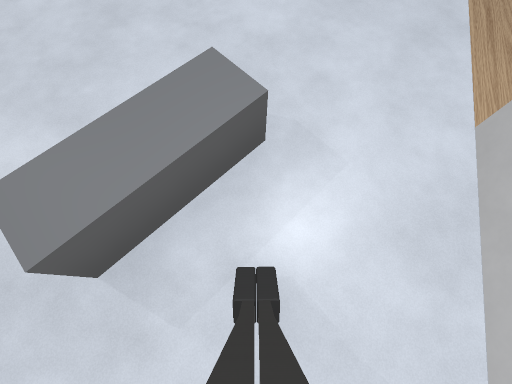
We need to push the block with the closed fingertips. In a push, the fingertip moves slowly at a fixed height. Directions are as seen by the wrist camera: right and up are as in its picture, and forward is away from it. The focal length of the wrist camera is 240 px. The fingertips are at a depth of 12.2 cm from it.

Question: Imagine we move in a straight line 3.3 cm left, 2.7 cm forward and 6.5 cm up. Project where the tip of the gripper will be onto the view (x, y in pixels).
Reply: (202, 156)

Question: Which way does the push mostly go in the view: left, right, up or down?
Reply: up

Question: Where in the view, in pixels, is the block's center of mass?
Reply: (155, 160)

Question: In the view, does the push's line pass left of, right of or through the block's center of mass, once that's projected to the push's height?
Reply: Right of it

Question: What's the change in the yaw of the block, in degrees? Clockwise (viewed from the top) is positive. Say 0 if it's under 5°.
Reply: -23

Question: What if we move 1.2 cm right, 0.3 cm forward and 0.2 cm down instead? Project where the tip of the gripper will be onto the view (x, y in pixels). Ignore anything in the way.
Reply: (279, 278)
